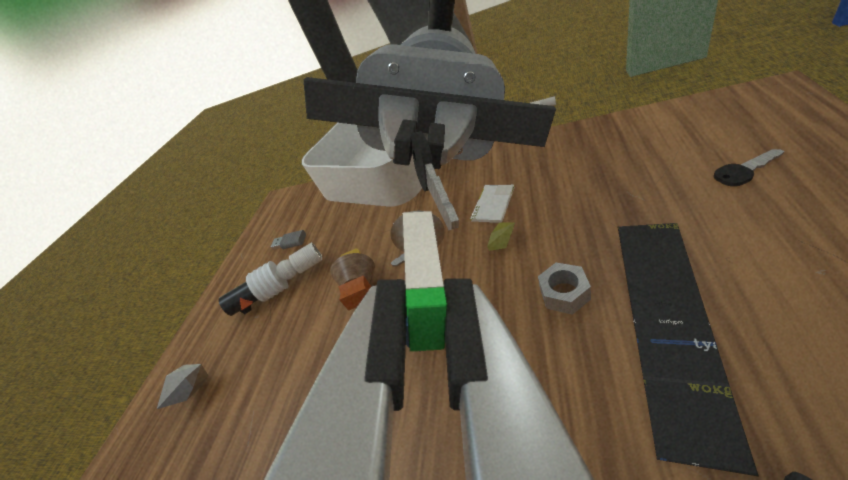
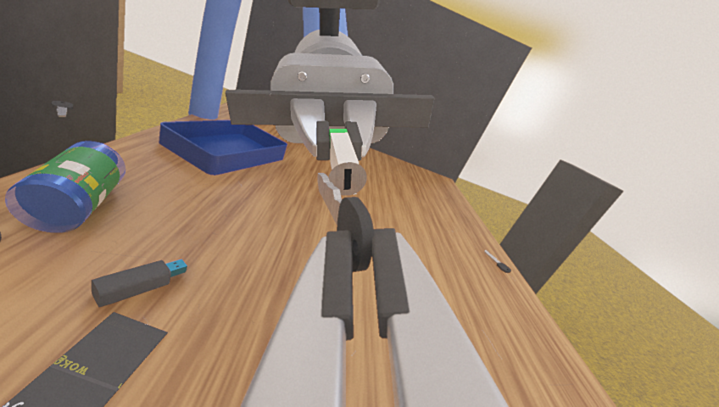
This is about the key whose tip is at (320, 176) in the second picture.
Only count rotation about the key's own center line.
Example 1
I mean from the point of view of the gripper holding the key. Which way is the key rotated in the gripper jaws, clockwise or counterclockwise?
clockwise
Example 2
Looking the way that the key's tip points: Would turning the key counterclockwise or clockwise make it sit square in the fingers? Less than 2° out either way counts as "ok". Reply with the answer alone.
counterclockwise
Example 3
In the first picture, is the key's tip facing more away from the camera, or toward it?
toward
